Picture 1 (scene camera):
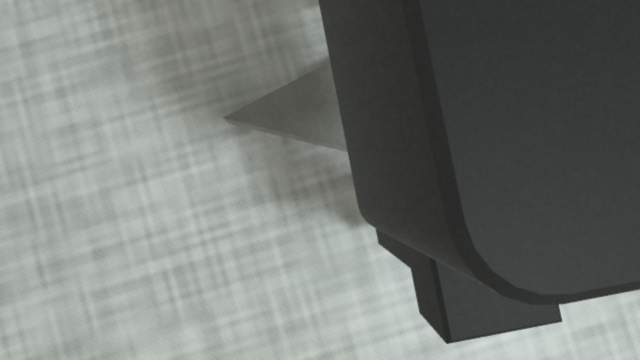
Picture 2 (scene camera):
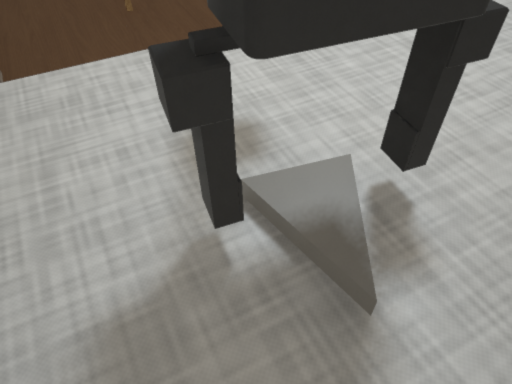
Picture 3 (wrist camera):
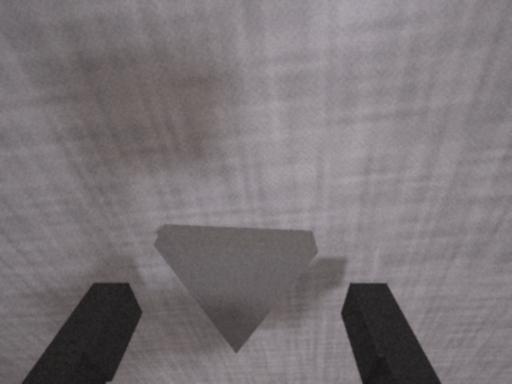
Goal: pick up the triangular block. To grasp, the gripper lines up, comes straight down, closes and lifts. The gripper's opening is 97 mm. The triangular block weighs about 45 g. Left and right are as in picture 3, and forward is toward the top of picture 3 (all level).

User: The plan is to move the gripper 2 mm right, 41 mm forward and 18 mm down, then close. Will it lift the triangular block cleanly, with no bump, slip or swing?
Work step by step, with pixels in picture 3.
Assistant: Open fingertips: [134, 203] and [354, 202]
Their height above the table: 4 mm
Way in: clear.
Between the pads: nothing. They close 3 mm to the side of it.
Answer: No.
